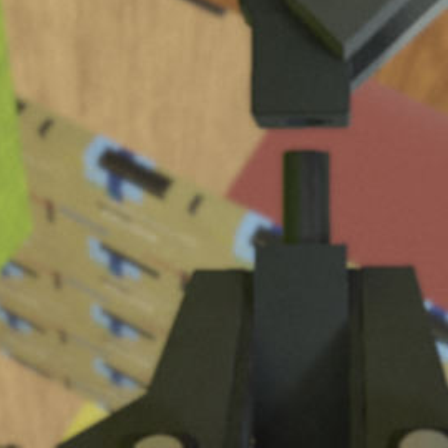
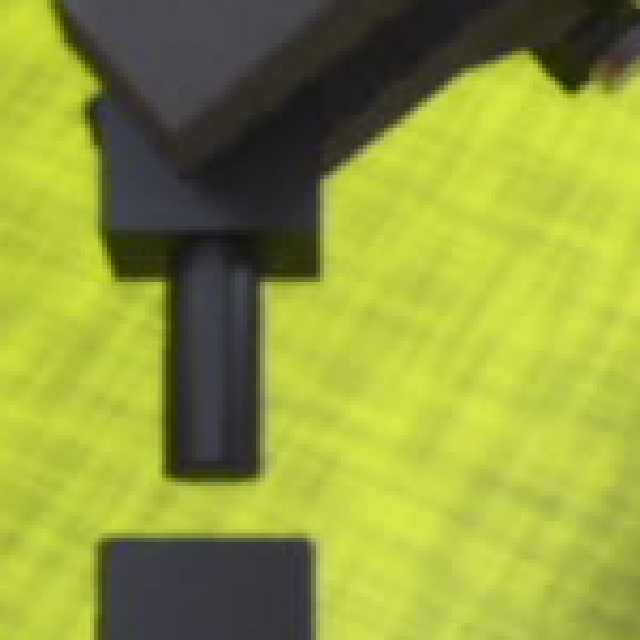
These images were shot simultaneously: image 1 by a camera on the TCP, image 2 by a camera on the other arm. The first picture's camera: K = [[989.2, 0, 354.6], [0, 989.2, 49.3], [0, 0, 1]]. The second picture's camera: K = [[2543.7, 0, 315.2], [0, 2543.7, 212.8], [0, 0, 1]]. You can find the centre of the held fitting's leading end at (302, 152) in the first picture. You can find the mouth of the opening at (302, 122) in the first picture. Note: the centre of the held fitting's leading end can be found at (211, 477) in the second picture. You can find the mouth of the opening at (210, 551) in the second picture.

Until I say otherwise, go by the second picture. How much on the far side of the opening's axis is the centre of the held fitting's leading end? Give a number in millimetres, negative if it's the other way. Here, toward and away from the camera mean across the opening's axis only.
0.0

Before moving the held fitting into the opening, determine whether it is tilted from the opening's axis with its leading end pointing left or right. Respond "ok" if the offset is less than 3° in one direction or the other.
ok
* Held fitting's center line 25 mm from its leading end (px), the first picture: (303, 388)
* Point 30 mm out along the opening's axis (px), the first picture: (303, 404)
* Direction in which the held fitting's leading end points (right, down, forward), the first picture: [-0.02, -0.97, 0.25]
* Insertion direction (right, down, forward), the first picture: [-0.02, -0.97, 0.25]
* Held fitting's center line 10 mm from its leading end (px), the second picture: (214, 264)
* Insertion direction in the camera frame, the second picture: [0.00, 0.96, -0.26]
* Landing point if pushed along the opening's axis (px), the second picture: (210, 551)
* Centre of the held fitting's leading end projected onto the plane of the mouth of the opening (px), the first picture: (302, 122)
